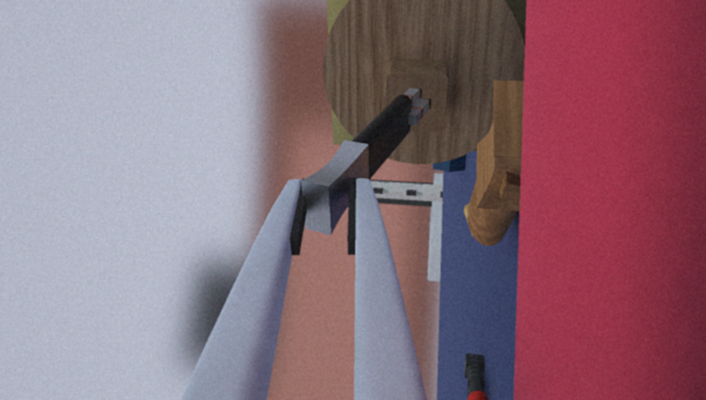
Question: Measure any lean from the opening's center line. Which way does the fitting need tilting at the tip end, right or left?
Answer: Left

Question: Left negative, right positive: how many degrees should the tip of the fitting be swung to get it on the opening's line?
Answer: -16°

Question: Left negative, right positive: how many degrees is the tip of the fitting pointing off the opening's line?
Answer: 16°

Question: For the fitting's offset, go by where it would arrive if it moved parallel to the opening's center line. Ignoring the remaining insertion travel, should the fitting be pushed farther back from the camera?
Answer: Yes.

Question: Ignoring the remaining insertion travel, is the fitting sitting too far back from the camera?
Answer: No.

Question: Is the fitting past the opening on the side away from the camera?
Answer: No
